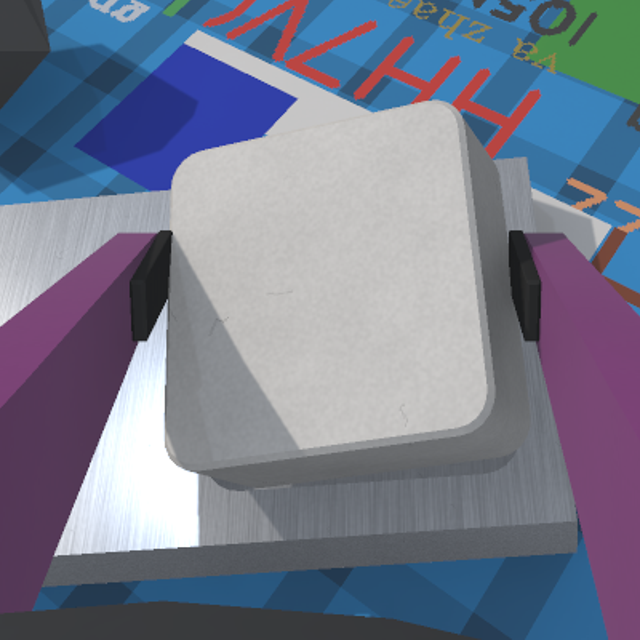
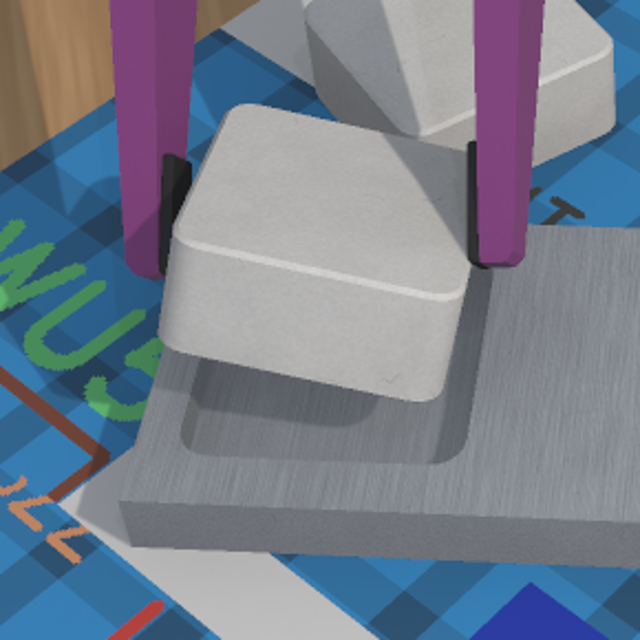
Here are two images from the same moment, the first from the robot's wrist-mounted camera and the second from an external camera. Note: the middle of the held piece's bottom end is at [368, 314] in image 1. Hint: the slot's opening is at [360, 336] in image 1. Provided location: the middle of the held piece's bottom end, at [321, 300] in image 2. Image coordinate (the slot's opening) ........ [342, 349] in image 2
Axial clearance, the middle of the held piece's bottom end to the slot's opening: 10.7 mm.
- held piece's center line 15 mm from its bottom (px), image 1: [334, 290]
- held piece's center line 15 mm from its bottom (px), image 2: [334, 231]
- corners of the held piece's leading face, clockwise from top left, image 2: [218, 203], [467, 258], [433, 407], [156, 348]
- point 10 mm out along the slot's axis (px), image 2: [335, 312]
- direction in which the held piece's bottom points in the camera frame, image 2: [-0.24, 0.84, 0.48]
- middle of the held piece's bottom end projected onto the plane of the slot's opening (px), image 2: [328, 340]
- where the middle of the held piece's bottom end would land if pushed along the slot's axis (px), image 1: [377, 346]
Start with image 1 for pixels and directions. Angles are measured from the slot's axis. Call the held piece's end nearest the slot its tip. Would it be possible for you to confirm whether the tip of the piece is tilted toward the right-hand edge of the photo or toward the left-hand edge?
It is tilted toward the right-hand edge.
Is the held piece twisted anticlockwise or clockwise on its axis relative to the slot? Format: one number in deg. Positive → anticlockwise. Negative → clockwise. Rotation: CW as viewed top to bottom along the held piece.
-1
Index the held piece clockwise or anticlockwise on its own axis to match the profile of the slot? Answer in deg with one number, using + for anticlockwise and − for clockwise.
1
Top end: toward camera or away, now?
toward
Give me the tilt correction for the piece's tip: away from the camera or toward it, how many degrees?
Toward the camera, 11°
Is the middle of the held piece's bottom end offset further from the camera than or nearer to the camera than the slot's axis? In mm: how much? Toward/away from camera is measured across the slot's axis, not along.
nearer, 3 mm
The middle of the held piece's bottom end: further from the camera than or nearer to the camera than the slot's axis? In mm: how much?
nearer, 3 mm
